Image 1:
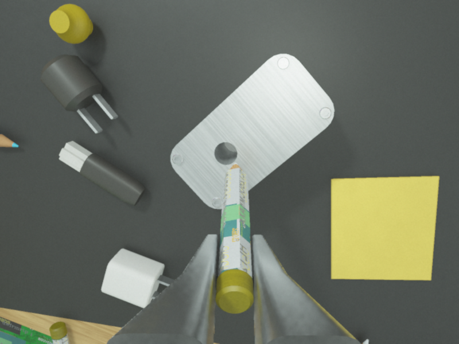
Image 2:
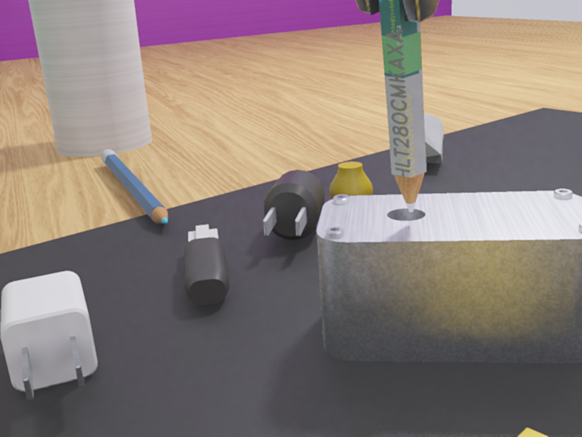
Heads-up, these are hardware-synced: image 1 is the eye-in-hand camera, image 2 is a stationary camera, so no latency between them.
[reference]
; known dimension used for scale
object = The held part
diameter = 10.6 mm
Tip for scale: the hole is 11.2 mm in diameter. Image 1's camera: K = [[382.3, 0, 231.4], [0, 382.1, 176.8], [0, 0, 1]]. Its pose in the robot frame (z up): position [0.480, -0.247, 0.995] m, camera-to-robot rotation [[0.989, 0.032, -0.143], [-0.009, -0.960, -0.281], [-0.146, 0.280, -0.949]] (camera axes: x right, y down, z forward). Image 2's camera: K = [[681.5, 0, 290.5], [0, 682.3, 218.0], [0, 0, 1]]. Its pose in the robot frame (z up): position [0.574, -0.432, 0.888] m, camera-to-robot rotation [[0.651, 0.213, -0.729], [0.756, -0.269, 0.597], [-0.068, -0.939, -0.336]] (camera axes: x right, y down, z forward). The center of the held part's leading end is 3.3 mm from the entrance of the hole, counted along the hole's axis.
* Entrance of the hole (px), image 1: (225, 153)
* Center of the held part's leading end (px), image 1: (235, 163)
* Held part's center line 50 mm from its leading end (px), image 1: (235, 226)
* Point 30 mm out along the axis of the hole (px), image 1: (213, 170)
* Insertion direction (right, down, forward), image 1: [0.15, -0.28, 0.95]
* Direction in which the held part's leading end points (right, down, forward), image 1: [0.01, -0.48, 0.88]
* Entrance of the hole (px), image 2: (406, 214)
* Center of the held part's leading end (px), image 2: (411, 211)
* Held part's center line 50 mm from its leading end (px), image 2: (401, 39)
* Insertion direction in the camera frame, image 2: [0.07, 0.94, 0.34]
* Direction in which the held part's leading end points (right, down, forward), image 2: [0.14, 0.82, 0.55]
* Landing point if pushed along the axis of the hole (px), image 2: (411, 222)
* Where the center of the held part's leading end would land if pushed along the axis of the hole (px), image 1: (236, 161)

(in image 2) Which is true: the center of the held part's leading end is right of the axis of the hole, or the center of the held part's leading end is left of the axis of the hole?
Right

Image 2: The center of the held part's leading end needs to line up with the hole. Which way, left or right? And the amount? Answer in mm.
Left, 1.4 mm

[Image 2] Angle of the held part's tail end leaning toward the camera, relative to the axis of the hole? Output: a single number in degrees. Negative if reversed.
+14.3

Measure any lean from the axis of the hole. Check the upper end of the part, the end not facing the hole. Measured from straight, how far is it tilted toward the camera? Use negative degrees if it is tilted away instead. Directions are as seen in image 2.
14.3°

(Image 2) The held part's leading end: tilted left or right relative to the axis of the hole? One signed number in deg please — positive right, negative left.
+2.3

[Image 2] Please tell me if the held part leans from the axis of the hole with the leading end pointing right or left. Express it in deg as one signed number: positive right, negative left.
+2.3

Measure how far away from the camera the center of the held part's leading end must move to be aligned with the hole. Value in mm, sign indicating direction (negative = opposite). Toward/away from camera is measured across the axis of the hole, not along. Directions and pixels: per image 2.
+6.4

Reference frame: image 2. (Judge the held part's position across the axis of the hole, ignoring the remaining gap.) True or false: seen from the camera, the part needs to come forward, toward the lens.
False
